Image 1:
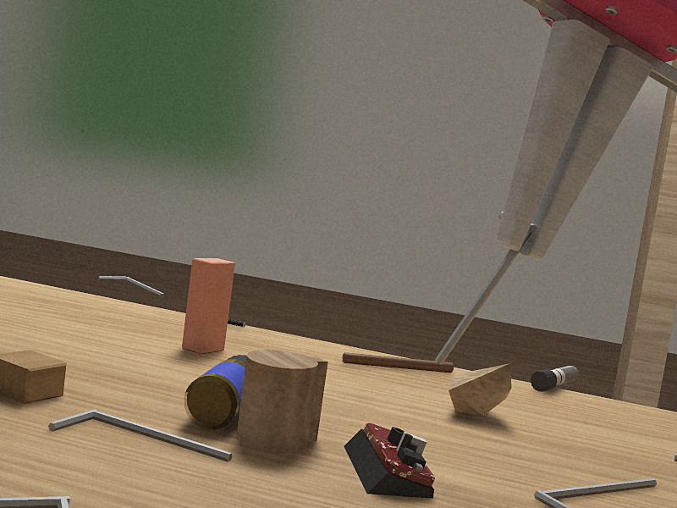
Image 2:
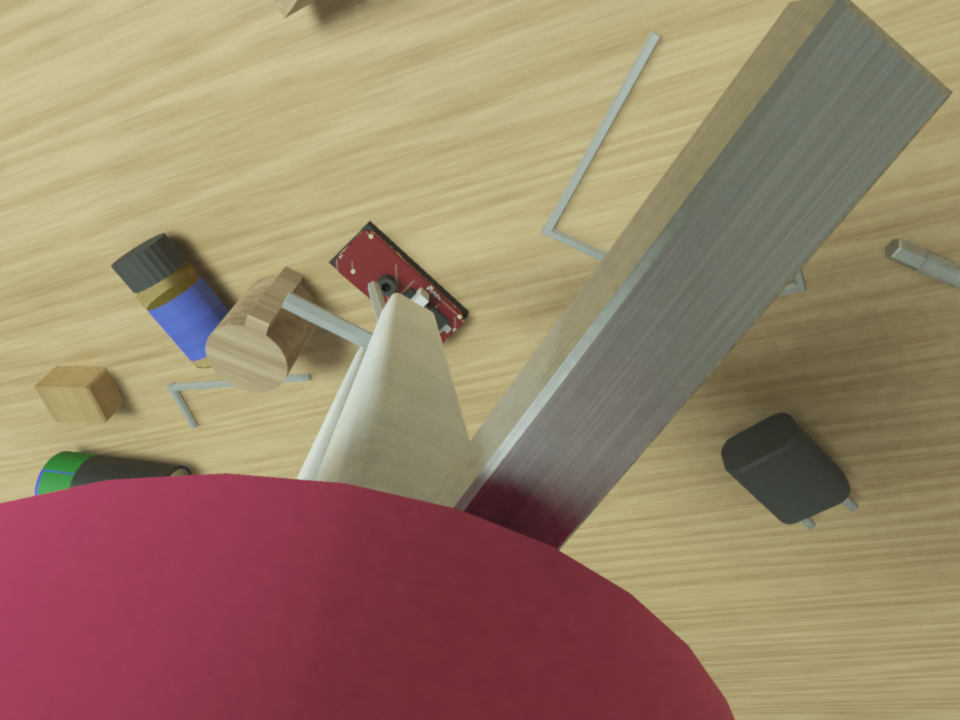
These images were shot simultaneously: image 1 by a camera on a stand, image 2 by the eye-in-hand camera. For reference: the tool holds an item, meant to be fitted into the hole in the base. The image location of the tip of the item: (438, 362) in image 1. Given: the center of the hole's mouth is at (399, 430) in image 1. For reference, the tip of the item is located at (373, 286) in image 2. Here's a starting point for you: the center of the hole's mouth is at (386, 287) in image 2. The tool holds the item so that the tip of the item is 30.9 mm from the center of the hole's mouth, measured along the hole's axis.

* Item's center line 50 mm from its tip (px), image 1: (505, 263)
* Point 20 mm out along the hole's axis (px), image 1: (418, 386)
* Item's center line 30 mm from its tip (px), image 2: (380, 309)
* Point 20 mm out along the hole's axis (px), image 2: (381, 307)
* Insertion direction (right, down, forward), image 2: [-0.06, -0.44, 0.90]
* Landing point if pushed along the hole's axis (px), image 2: (381, 257)
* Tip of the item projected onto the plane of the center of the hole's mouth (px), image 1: (409, 429)

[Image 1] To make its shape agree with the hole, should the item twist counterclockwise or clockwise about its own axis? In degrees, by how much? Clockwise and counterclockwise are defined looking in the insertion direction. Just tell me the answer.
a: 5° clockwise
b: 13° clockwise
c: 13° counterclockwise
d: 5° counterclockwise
b

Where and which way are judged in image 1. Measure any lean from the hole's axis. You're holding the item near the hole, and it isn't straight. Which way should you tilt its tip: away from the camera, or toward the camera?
away

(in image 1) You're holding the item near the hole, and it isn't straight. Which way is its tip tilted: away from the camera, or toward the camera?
toward

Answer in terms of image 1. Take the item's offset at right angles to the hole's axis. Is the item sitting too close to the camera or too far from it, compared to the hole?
Too far

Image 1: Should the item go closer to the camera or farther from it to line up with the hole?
Closer

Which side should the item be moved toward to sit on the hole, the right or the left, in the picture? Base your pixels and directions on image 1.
left

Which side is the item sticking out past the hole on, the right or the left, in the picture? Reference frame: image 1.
right

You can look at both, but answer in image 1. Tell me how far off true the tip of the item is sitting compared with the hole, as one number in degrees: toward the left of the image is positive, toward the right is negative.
11°

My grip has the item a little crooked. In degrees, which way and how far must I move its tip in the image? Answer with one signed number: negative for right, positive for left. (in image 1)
-11°

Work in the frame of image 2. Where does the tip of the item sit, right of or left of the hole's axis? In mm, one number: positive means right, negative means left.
-4

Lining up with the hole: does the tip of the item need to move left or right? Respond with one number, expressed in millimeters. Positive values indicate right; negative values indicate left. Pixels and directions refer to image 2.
4
